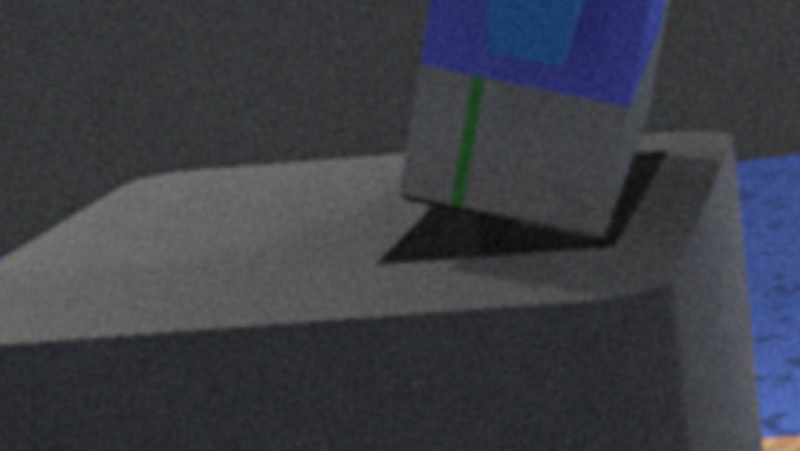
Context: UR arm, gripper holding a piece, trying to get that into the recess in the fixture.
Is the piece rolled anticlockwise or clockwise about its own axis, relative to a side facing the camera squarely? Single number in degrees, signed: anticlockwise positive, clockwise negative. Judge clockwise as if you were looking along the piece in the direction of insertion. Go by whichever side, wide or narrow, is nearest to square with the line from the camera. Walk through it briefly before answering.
Across its lower end, its midline runs from (445, 144) to (618, 179)
Square to the camera, that would run from (445, 146) to (619, 177)
So it's rolled about 5° clockwise
Answer: -5

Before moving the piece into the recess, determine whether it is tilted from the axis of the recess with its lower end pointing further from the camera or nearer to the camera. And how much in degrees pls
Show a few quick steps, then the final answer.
If it were straight, the piece would be seen about 80° from end-on
It's seen about 74° from end-on
Its upper end leans 80 - 74 = 6° nearer to the camera, so its lower end points further from the camera
Answer: further, 6°

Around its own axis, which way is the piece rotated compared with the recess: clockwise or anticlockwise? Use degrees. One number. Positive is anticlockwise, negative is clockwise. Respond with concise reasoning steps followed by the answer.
Across its lower end, its midline runs from (445, 144) to (618, 179)
Matched to the recess, that would run from (446, 143) to (618, 180)
So it's rolled about 2° anticlockwise
Answer: +2

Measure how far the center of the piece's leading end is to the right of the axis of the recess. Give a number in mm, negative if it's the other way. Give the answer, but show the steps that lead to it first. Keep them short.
Lower end at (532, 162), recess at (535, 202)
Gap along the axis ≈ 4.3 mm
Pushed straight in, it lands at (536, 200)
Its miss has a component of 1.2 px to the right
Scale that way ≈ 9.22 px/mm
Offset = 1.2 / 9.22 = 0.1 mm
Answer: +0.1

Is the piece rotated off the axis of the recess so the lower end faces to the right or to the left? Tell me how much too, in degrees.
left, 16°

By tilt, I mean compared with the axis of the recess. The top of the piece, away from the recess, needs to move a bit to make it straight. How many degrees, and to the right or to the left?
16° to the left

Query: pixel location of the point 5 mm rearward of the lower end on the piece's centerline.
(540, 118)

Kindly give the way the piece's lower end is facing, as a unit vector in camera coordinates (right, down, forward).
[-0.20, 0.94, 0.28]

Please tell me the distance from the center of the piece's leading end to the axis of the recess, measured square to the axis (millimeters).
0.7 mm
